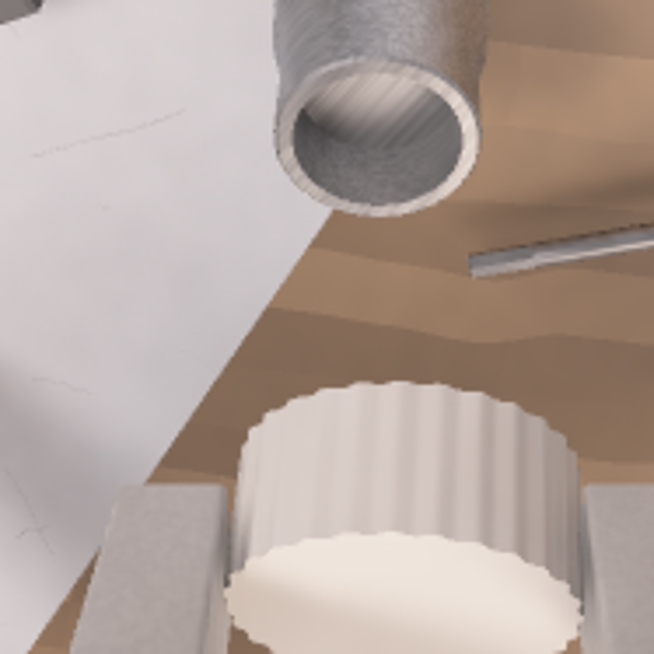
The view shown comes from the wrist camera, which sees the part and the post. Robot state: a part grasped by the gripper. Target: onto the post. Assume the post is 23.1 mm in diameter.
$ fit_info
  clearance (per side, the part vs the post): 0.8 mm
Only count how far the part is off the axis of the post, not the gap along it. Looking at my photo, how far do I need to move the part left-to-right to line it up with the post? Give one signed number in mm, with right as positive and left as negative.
-4 mm
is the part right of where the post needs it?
yes
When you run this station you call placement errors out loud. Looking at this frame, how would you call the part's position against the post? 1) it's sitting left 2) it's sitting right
2
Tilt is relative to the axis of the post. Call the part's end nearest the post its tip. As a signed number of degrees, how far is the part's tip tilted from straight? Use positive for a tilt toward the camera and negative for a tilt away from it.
+11°
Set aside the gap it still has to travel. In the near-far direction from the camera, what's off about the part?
It's too far from the camera.
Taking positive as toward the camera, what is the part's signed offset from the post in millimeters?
-4 mm
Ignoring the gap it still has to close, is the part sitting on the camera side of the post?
No
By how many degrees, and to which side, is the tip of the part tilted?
3° to the right
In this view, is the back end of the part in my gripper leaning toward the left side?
Yes
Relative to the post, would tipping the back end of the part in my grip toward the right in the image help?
Yes
